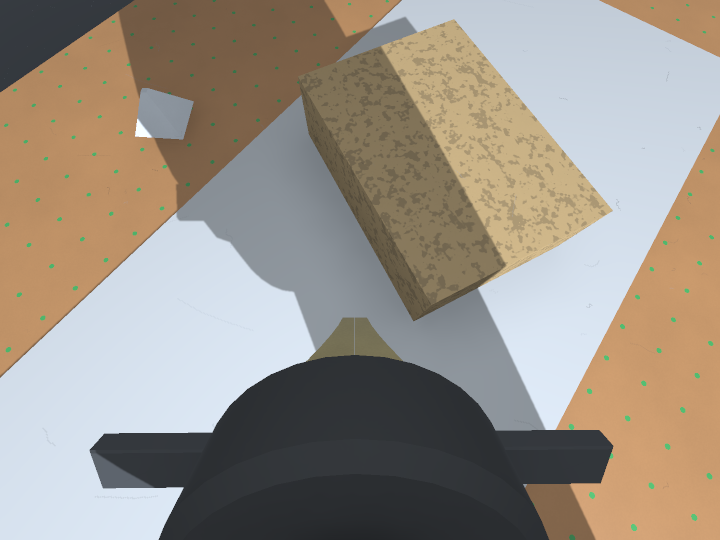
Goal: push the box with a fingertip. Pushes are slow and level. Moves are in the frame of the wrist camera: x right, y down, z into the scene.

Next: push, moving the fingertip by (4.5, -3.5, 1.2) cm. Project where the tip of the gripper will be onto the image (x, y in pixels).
(445, 250)

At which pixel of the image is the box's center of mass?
(434, 165)

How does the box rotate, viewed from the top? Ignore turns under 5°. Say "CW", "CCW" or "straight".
CCW
